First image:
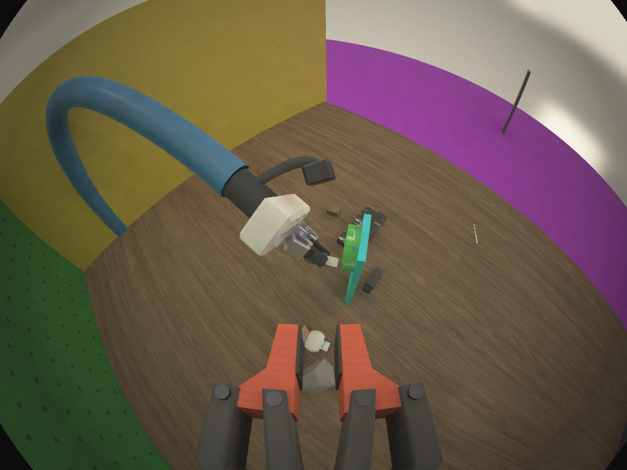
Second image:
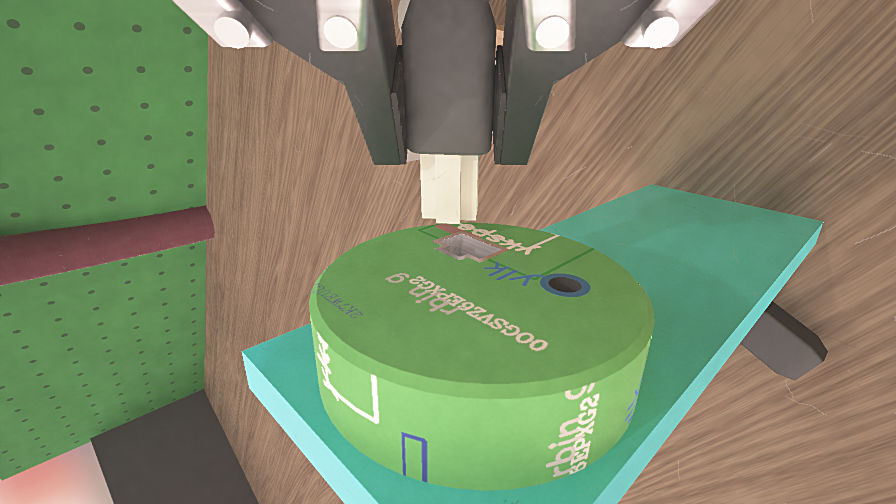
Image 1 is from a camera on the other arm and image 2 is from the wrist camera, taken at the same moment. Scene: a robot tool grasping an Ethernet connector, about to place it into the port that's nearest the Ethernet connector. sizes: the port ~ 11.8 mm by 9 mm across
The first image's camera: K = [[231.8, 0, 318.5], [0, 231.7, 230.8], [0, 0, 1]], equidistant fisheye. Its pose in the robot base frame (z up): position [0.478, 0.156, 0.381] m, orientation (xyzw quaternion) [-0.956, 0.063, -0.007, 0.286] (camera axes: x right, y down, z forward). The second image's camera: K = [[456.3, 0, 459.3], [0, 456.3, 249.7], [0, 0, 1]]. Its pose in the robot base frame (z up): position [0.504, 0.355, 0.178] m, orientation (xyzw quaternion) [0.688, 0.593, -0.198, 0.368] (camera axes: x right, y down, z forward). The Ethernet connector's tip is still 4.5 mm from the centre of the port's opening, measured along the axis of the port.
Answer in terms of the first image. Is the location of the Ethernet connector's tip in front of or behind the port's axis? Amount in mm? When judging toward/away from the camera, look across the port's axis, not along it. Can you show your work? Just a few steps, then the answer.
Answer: The first image: tip at x=337, y=263, port at x=342, y=257
The second image: tip at x=450, y=214, port at x=470, y=245
Let g be the gap along the axis, d the offset away from the first image's camera, and s the offset downward in the first image
s ≈ 7.8 mm
In the first image it looks 4.6 mm out along the axis: 1.0 g - 0.02 d = 4.6
In the second image it looks -4.6 mm across the axis (right is positive): 0.94 d - 0.35 s = -4.6
Solving: g = 4.6 mm, d = -2.0 mm
Final answer: in front, 2.0 mm
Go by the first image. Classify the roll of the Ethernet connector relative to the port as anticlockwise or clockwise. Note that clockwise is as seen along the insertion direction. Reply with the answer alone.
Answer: anticlockwise
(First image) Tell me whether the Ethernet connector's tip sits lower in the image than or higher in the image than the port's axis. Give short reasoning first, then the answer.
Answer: Tip at x=337, y=263, port at x=342, y=257
Gap along the axis ≈ 4.5 mm
Pushed straight in, it lands at x=341, y=263
Its miss has a component of 6.1 px toward the bottom of the picture
Scale that way ≈ 0.78 px/mm
Offset = 6.1 / 0.78 = 7.8 mm
Final answer: lower
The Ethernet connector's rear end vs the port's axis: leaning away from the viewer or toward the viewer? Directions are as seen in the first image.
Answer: toward
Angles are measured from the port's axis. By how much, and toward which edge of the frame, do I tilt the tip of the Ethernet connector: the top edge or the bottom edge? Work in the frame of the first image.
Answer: 3° toward the top edge
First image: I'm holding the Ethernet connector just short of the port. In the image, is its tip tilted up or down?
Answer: Down
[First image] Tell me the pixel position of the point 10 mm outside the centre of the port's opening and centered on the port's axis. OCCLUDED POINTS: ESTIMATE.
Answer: x=334, y=256
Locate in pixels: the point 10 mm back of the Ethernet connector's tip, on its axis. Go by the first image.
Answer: x=330, y=261
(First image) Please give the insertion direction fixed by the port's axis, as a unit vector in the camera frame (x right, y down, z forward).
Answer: [0.97, 0.17, -0.14]
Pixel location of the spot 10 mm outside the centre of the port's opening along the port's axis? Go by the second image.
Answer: x=471, y=200
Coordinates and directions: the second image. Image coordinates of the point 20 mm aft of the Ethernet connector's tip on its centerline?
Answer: x=450, y=121
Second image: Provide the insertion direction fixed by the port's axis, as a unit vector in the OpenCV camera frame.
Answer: [-0.02, 0.91, 0.41]
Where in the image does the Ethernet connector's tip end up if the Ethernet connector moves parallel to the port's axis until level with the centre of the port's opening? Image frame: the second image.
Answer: x=450, y=233
